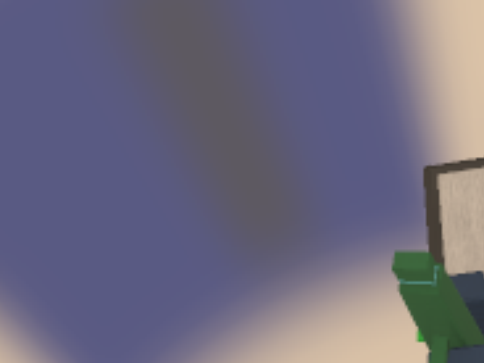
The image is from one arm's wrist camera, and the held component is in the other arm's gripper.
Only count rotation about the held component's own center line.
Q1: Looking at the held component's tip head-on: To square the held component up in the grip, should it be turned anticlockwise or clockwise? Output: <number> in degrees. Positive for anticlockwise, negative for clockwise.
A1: 12
